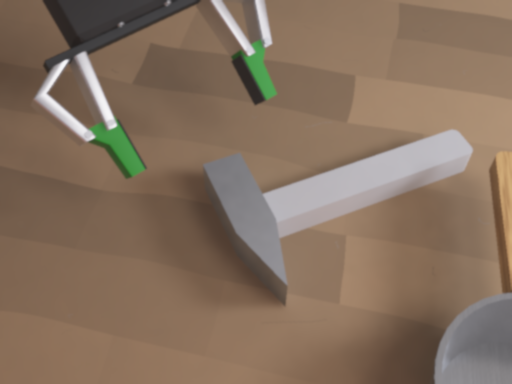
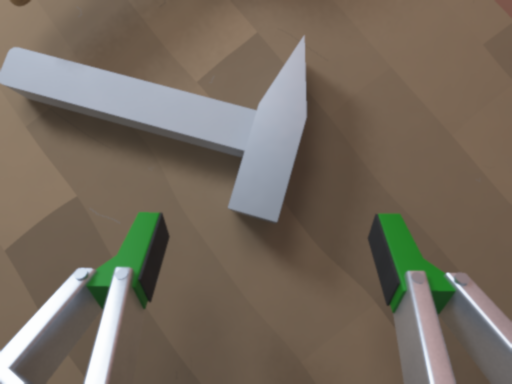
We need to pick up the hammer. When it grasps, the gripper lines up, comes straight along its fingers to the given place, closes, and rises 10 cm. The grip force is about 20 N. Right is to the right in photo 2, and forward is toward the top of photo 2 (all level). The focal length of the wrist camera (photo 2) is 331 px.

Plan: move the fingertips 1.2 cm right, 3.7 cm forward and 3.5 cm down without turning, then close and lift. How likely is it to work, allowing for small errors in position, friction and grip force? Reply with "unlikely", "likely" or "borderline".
likely

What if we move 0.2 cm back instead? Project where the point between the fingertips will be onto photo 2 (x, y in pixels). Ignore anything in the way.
[267, 231]

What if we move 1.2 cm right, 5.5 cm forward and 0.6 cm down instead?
[291, 112]

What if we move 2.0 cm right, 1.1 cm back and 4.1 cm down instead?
[303, 246]

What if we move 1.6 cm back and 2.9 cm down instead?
[267, 256]

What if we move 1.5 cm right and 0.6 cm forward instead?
[301, 212]

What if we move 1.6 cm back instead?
[267, 260]
